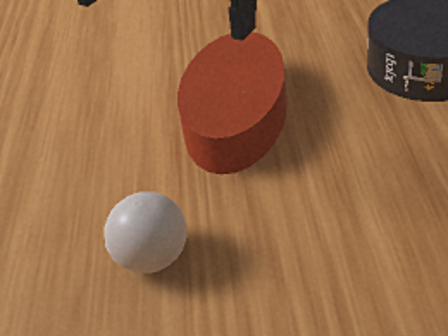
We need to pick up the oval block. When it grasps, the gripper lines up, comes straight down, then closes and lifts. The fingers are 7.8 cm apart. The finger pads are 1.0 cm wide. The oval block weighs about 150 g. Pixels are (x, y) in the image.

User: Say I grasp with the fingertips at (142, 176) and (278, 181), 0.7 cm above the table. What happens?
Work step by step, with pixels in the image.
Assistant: Way in: clear.
Between the pads: nothing. They close 0.6 cm to the side of it.
Answer: The fingers miss it, and close on air.
